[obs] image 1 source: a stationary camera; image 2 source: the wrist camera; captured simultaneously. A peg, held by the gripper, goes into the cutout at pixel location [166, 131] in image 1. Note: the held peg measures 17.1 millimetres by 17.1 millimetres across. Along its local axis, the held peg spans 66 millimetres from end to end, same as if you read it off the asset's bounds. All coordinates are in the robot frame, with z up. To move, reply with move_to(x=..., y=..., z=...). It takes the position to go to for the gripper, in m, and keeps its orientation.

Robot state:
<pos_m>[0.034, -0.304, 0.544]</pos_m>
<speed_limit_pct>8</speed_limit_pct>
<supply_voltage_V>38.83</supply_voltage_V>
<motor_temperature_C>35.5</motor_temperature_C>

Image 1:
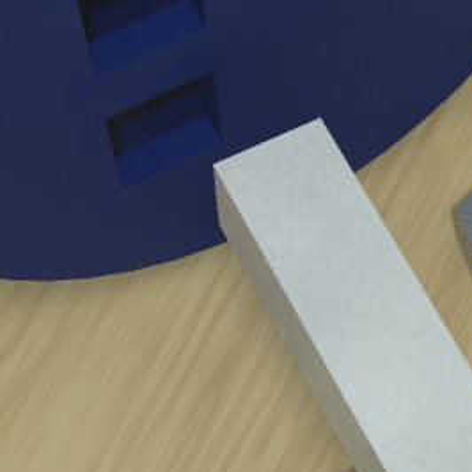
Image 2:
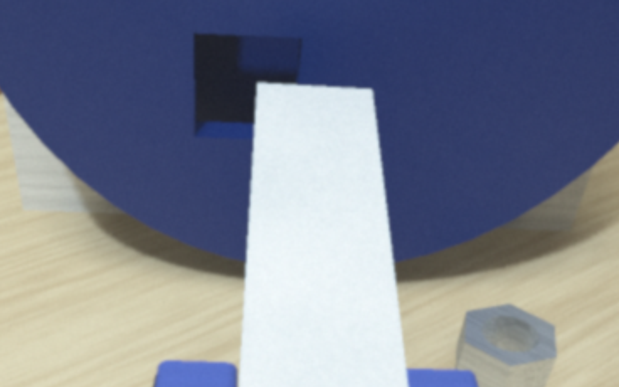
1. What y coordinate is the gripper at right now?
-0.304 m
